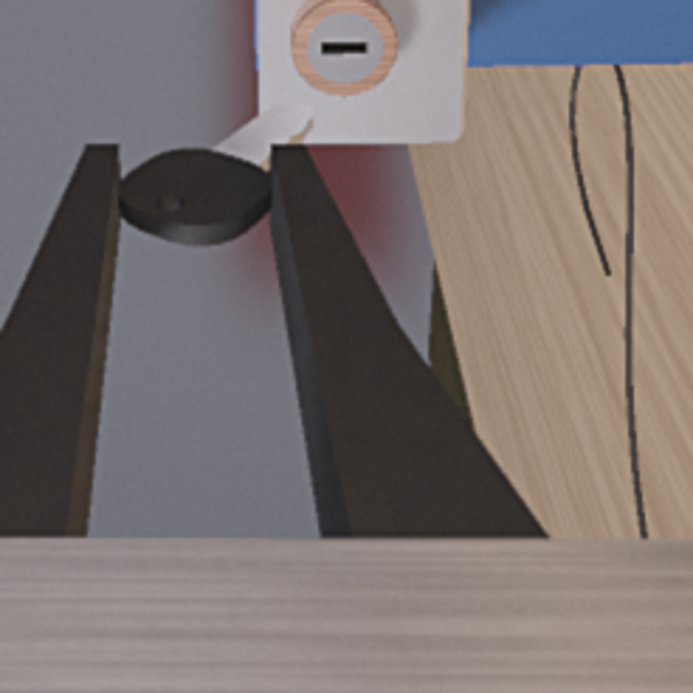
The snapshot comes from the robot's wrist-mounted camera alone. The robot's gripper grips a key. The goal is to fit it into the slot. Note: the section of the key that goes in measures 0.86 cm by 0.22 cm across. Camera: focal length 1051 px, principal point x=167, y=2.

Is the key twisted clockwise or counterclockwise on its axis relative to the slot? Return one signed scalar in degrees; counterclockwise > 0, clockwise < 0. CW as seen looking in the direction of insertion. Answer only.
-2
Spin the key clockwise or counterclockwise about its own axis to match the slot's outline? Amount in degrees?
2° counterclockwise
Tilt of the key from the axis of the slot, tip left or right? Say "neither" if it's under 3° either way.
Right
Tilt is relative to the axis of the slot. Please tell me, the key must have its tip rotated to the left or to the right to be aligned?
To the left.
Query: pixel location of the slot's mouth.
x=344, y=48
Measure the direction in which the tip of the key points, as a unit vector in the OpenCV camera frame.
[0.59, -0.29, 0.76]
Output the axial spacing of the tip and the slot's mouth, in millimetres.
30.7
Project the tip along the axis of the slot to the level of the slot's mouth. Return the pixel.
x=298, y=48
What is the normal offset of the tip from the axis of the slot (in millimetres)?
8.8
